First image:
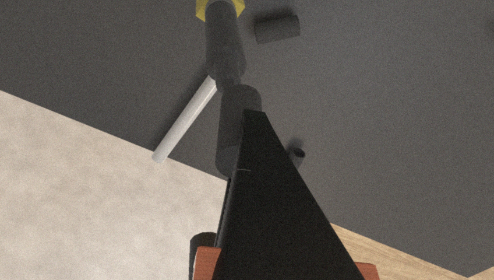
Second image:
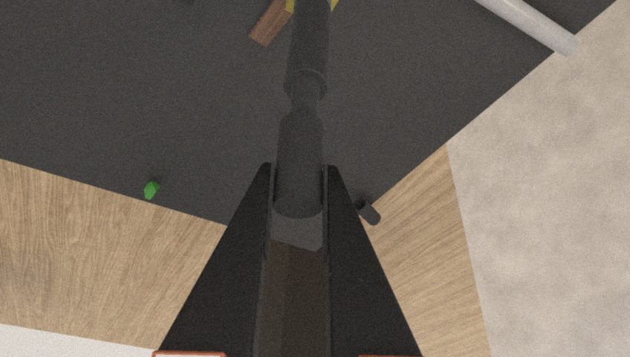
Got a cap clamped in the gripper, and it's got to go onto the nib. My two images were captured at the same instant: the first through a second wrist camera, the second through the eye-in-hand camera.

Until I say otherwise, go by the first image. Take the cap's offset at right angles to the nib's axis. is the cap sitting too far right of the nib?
yes

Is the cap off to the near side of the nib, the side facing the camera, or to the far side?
far

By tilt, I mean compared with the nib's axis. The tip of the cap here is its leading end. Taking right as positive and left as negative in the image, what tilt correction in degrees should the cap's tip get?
-6°
